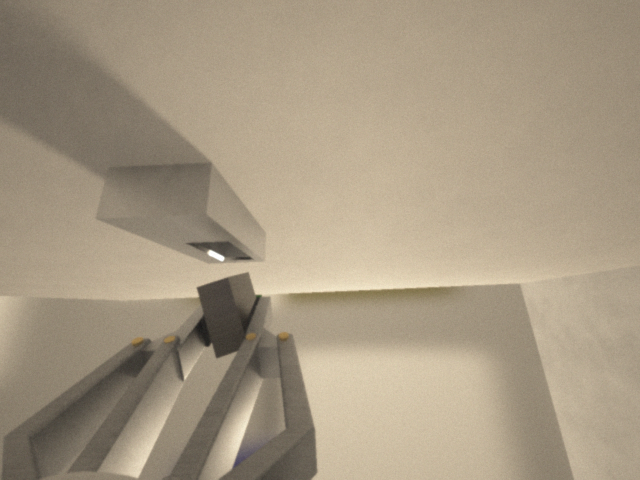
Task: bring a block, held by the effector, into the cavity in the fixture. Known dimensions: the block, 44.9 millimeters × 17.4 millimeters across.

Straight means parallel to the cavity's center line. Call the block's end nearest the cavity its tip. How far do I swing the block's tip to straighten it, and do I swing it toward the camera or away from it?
6°, away from the camera
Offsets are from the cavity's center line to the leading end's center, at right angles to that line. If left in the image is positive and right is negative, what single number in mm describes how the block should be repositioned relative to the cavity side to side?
+1.9 mm
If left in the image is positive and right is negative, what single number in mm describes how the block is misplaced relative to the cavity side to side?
-1.9 mm
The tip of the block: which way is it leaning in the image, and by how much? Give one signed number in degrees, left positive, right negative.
19°
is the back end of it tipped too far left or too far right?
right
